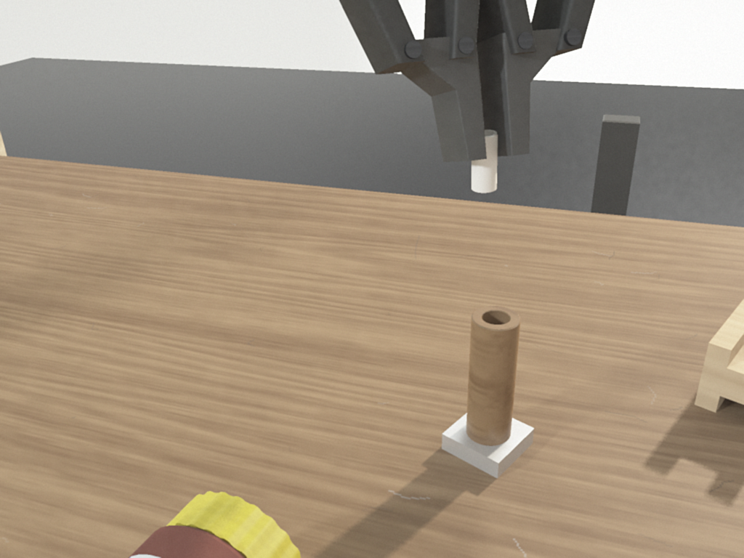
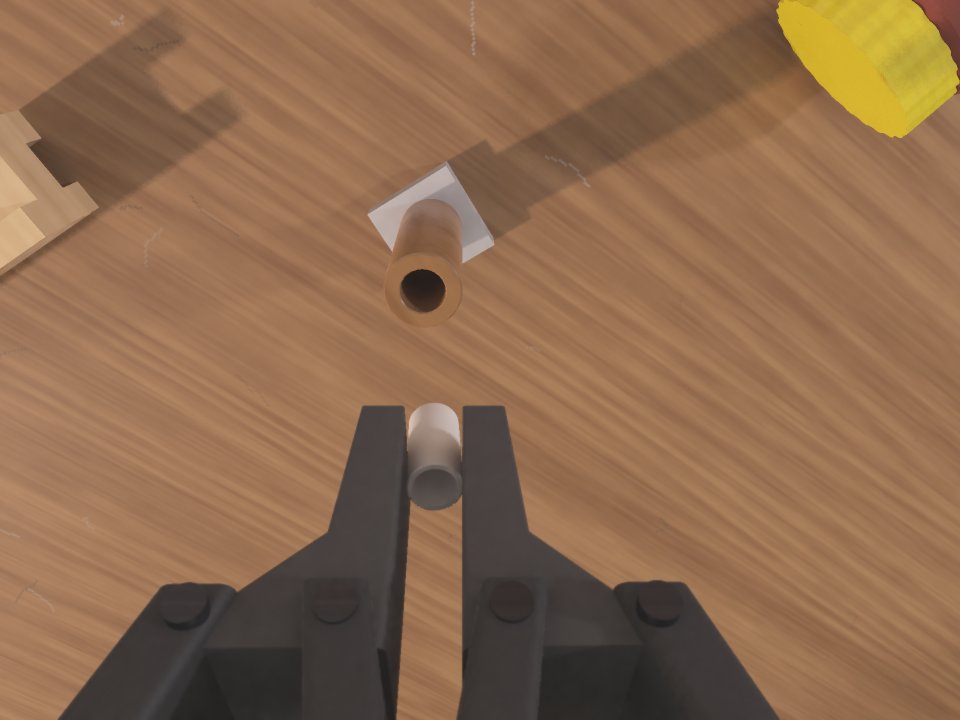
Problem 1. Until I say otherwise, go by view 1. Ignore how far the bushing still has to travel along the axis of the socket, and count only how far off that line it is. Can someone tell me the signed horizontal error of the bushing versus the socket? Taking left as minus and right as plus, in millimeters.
-6.1 mm
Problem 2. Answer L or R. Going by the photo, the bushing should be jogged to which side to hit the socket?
R
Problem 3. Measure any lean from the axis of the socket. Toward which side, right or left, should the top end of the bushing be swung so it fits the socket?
right
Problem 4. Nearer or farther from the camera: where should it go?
nearer
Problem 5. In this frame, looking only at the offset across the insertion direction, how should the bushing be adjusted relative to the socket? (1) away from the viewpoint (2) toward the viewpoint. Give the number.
2
